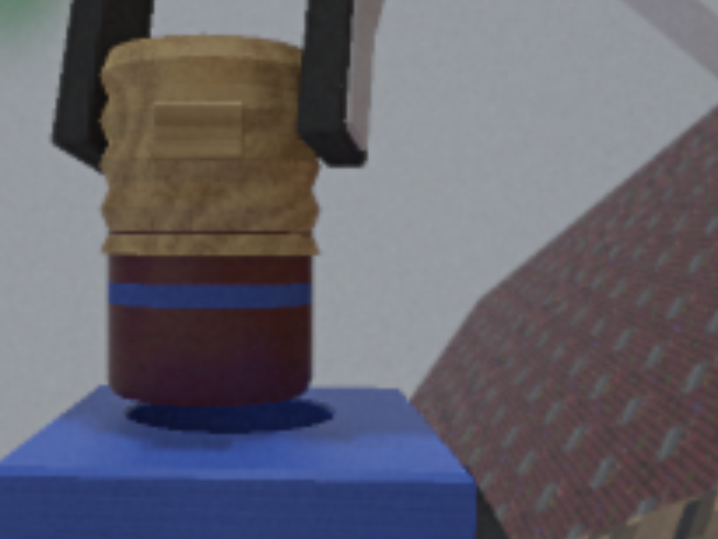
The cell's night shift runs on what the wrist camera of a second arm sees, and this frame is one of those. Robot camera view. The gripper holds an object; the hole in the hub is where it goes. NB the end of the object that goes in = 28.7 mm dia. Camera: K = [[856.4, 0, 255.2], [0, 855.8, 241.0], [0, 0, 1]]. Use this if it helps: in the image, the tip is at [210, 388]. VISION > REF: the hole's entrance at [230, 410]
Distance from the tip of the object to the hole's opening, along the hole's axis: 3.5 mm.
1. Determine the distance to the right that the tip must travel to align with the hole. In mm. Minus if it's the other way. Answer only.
2.9
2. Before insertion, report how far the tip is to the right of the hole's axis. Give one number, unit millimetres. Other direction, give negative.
-2.9
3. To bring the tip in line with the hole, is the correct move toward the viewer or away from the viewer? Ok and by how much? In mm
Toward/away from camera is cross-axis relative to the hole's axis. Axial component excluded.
Unclear from this view: probably between 0.0 mm and 11.0 mm away. A closer look or another angle would help.
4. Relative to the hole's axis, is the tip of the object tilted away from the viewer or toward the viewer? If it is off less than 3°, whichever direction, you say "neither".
neither
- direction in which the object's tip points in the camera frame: [-0.01, 1.00, 0.00]
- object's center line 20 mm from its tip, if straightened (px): [210, 245]
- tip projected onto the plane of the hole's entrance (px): [209, 412]
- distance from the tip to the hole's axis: 3.4 mm
